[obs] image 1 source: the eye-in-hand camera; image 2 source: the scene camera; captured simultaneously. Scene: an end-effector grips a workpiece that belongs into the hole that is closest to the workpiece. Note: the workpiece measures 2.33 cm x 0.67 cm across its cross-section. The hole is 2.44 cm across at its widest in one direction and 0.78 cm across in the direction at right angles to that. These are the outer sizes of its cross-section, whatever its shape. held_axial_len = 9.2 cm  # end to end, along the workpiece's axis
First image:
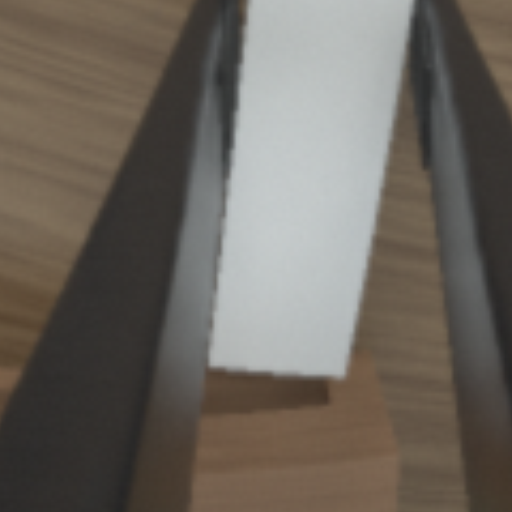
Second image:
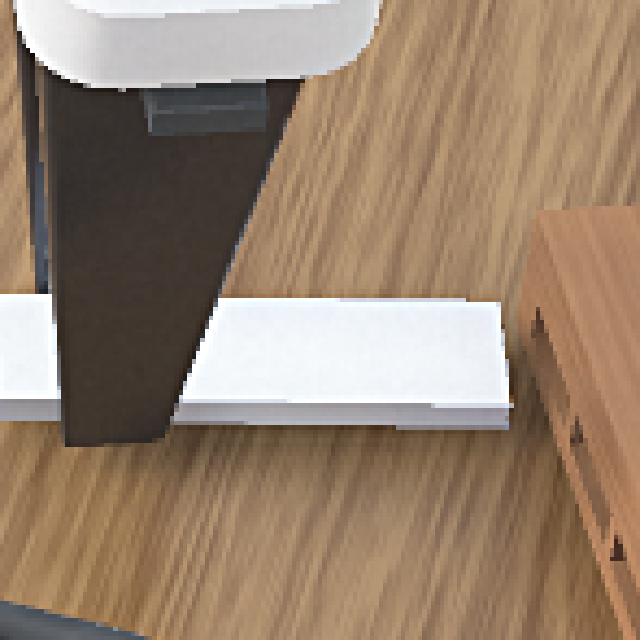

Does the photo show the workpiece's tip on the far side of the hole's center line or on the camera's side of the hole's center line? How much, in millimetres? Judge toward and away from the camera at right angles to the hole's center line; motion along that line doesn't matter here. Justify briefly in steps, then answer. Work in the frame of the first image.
The first image: tip at (276, 360), hole at (258, 397)
The second image: tip at (502, 364), hole at (550, 366)
Let g be the gap along the axis, d the offset away from the first image's camera, and s the offset to the right in the first image
s ≈ 3.4 mm
In the first image it looks 7.0 mm out along the axis: 0.65 g + 0.76 d - 0.01 s = 7.0
In the second image it looks 8.6 mm out along the axis: 0.96 g + 0.21 d + 0.17 s = 8.6
Solving: g = 7.8 mm, d = 2.6 mm
Answer: Far side, 2.6 mm
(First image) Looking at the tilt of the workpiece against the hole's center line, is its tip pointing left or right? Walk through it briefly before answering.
Tip at (276, 360)
50 mm back along its center line: (308, 153)
If it were straight, that would be at (268, 154)
The difference has a component of 39.6 px right
At about 6.48 px/mm, that's 39.6 / 6.48 = 6.1 mm
Its rear end leans asin(6.1 / 50) = 7° that way, so its tip points left
Answer: Left
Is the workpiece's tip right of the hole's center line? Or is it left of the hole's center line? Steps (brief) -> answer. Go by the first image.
Tip at (276, 360), hole at (258, 397)
Gap along the axis ≈ 7.8 mm
Pushed straight in, it lands at (277, 387)
Its miss has a component of 19.3 px right
Scale that way ≈ 5.71 px/mm
Offset = 19.3 / 5.71 = 3.4 mm
Answer: Right
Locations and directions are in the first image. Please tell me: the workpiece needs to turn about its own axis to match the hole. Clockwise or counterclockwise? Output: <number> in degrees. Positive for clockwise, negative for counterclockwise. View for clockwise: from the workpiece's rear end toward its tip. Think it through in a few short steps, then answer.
Across its tip, its midline runs from (209, 354) to (343, 365)
Matched to the hole, that would run from (209, 360) to (342, 358)
So it's rolled about 8° clockwise
Answer: -8
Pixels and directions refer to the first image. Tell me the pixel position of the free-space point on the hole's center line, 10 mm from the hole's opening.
(257, 362)
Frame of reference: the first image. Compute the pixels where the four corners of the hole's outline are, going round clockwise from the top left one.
(188, 386), (325, 376), (331, 405), (190, 416)
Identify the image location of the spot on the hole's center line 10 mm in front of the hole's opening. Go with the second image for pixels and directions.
(497, 370)
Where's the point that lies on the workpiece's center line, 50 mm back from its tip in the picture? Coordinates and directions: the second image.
(228, 360)
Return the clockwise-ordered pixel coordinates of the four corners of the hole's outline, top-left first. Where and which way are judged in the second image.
(537, 303), (570, 399), (564, 430), (531, 334)
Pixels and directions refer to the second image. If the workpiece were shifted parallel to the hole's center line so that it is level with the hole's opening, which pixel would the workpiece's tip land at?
(544, 361)
